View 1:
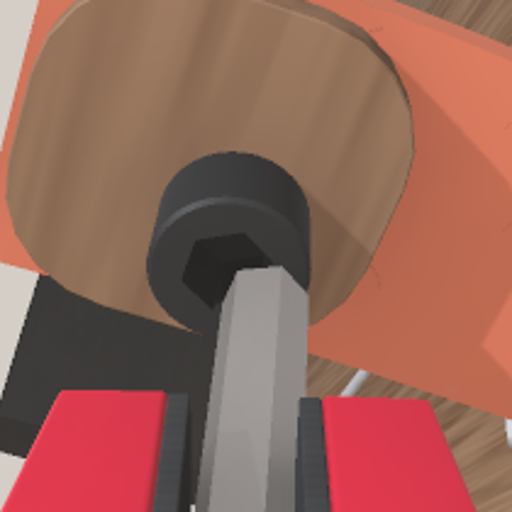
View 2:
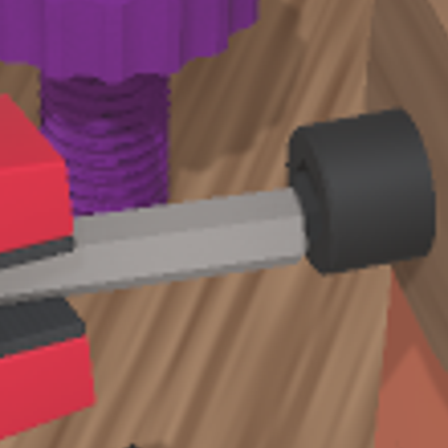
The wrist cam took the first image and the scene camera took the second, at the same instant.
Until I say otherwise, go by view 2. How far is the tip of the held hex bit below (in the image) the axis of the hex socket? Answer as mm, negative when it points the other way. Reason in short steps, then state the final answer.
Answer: Leading end at [299, 225], hex socket at [308, 201]
Gap along the axis ≈ 0.4 mm
Pushed straight in, it lands at [303, 224]
Its miss has a component of 21.5 px toward the bottom of the picture
Scale that way ≈ 11.12 px/mm
Offset = 21.5 / 11.12 = 1.9 mm
=> 1.9
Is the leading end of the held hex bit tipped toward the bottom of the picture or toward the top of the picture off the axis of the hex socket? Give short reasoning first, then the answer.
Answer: Leading end at [299, 225]
20 mm back along its center line: [82, 255]
If it were straight, that would be at [86, 265]
The difference has a component of 10.9 px toward the top of the picture
At about 11.19 px/mm, that's 10.9 / 11.19 = 1.0 mm
Its tail end leans asin(1.0 / 20) = 3° that way, so its leading end points toward the bottom of the picture
=> down
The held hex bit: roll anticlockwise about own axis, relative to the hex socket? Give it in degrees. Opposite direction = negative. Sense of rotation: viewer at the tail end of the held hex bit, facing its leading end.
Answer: -2
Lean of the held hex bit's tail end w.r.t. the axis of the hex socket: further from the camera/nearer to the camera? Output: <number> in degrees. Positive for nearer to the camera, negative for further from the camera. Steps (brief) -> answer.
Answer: If it were straight, the held hex bit would be seen about 75° from end-on
It's seen about 78° from end-on
Its tail end leans 78 - 75 = 3° further from the camera, so its leading end points nearer to the camera
=> -3
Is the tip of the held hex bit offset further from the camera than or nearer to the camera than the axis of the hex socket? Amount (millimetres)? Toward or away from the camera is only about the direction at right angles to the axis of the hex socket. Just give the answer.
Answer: 3.1 mm further
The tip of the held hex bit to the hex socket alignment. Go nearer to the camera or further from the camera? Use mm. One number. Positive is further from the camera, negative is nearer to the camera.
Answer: -3.1
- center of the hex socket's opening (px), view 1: [228, 272]
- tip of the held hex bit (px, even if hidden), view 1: [265, 296]
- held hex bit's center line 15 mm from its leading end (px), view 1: [255, 413]
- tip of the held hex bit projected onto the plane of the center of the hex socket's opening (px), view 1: [265, 294]
